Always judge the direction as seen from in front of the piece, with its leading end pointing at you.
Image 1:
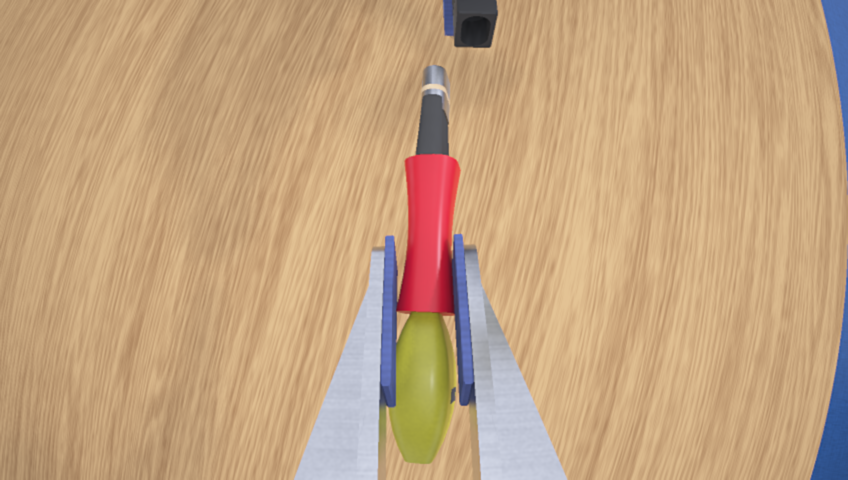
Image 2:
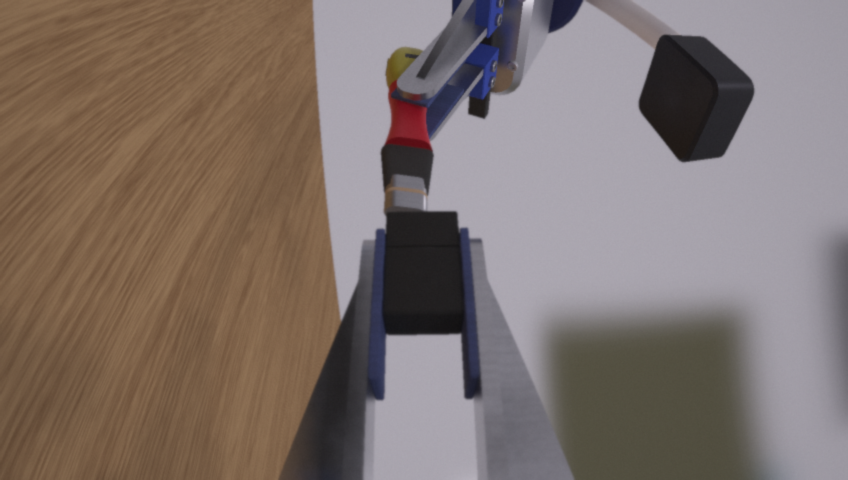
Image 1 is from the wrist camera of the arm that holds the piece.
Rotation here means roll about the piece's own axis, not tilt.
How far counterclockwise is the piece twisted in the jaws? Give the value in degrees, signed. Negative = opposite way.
-11.1
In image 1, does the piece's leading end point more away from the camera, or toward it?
Away
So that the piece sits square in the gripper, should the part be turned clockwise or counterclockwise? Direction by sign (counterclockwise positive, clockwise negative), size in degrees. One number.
+11.1
